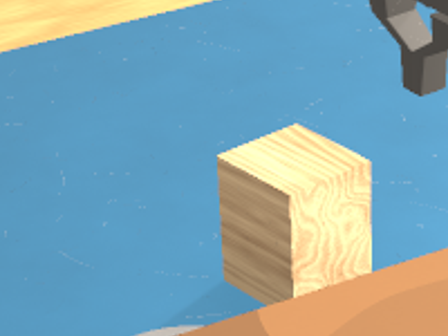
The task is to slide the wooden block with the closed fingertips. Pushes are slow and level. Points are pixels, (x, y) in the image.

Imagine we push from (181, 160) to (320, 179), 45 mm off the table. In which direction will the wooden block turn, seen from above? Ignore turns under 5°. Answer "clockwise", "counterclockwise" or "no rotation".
clockwise

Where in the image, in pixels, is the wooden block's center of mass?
(295, 221)

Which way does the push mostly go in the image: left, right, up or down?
right
